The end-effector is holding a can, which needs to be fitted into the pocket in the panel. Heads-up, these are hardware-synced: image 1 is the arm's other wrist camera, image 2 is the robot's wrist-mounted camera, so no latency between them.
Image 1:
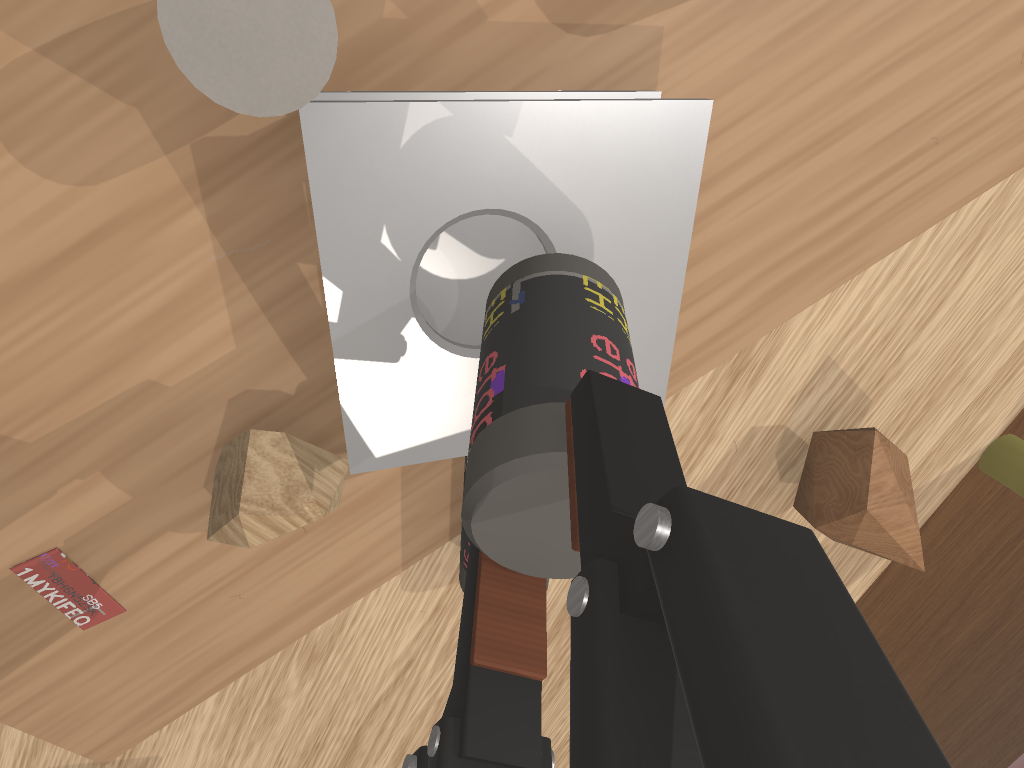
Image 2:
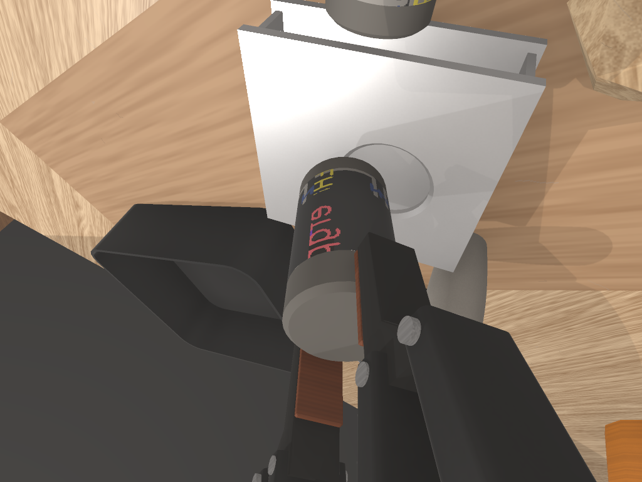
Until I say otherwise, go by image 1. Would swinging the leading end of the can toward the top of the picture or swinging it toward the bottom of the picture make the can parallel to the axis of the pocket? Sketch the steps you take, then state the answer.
Leading end at [553, 310]
50 mm back along its center line: [558, 446]
If it were straight, that would be at [640, 403]
The difference has a component of 39.5 px toward the bottom of the picture
At about 4.12 px/mm, that's 39.5 / 4.12 = 9.6 mm
Its back end leans asin(9.6 / 50) = 11° that way, so its leading end points toward the top of the picture
Answer: down
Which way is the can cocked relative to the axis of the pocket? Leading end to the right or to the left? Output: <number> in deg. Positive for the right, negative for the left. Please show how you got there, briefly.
Leading end at [553, 310]
50 mm back along its center line: [558, 446]
If it were straight, that would be at [640, 403]
The difference has a component of 72.6 px to the left
At about 4.6 px/mm, that's 72.6 / 4.6 = 15.8 mm
Its back end leans asin(15.8 / 50) = 18° that way, so its leading end points to the right
Answer: 18
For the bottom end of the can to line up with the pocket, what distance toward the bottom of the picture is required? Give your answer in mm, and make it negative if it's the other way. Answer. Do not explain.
-3.0
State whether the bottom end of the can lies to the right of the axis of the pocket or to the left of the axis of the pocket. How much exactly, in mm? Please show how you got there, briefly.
Leading end at [553, 310], pocket at [487, 287]
Gap along the axis ≈ 14.0 mm
Pushed straight in, it lands at [537, 292]
Its miss has a component of 49.5 px to the right
Scale that way ≈ 3.4 px/mm
Offset = 49.5 / 3.4 = 14.6 mm
Answer: 14.6 mm right
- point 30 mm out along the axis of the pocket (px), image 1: [520, 331]
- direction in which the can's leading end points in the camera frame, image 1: [0.03, -0.65, 0.76]
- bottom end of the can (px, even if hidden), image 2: [342, 193]
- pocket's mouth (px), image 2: [383, 184]
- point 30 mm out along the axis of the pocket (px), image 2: [364, 233]
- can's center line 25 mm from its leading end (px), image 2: [343, 230]
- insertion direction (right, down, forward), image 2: [0.35, -0.74, 0.58]
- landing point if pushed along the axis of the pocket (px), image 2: [352, 172]
